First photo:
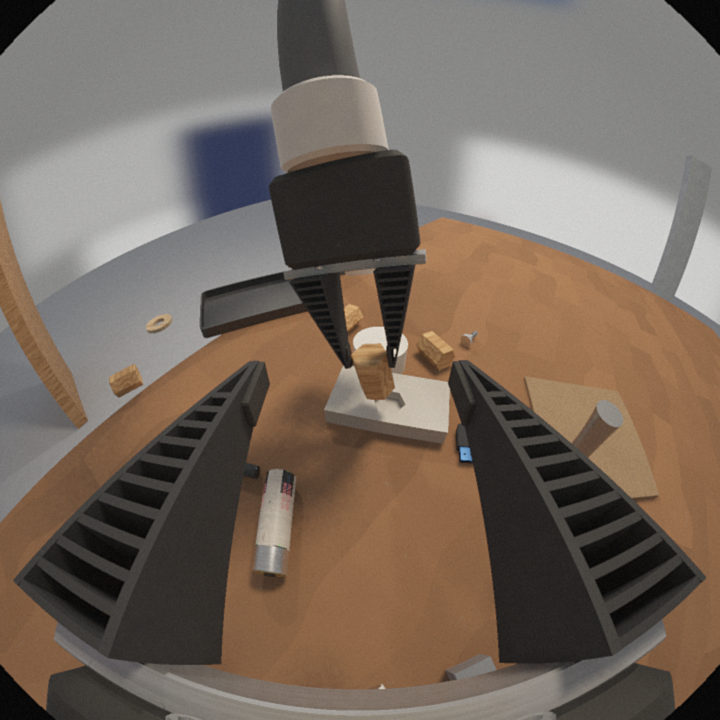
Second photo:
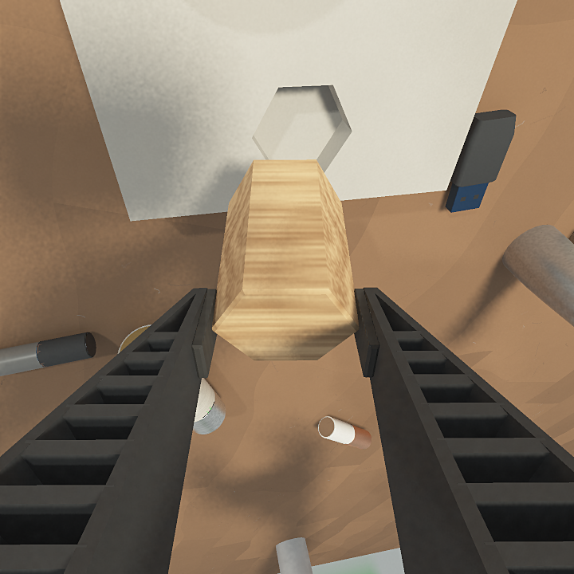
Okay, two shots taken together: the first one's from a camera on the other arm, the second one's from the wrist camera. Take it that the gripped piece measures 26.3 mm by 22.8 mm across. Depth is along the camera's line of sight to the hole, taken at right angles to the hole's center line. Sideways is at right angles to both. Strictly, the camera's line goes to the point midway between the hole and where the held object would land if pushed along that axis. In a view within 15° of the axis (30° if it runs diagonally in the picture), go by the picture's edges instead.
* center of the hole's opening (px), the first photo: [389, 401]
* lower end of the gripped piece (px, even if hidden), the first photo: [378, 388]
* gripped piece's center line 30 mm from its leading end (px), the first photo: [370, 360]
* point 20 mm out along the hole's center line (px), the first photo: [391, 384]
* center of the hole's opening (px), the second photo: [303, 134]
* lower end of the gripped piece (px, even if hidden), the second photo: [285, 201]
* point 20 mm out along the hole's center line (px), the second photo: [324, 171]
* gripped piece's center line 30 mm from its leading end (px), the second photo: [285, 305]
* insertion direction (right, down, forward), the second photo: [-0.22, -0.70, 0.68]
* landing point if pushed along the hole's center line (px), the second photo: [269, 161]
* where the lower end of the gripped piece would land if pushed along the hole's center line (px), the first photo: [376, 405]

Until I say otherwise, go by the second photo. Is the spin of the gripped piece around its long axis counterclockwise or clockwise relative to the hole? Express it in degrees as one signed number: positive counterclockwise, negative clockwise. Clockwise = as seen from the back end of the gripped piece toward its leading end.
2

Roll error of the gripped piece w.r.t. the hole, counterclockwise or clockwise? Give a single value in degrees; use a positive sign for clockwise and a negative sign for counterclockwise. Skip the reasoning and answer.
-2

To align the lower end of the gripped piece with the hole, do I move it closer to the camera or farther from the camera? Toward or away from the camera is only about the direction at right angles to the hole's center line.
closer

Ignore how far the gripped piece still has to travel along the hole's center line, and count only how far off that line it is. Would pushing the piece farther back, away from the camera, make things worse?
Yes

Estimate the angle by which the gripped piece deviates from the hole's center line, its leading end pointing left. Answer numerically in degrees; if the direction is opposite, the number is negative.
-14

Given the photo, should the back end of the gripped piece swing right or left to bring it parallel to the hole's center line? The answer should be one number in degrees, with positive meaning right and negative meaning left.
14
